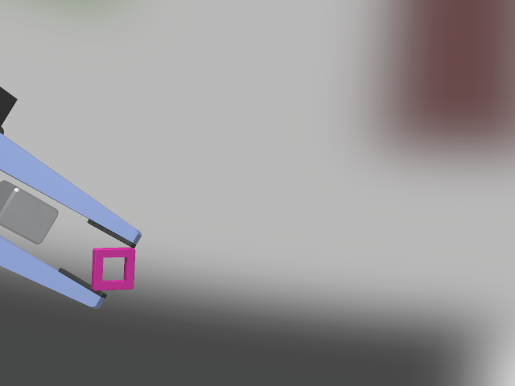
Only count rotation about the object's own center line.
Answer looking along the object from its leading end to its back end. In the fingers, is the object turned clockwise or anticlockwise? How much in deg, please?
29° anticlockwise
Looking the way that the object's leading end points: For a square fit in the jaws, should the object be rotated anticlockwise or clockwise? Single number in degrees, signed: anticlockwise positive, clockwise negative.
29
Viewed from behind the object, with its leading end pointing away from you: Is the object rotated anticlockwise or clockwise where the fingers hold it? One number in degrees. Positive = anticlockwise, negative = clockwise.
-29
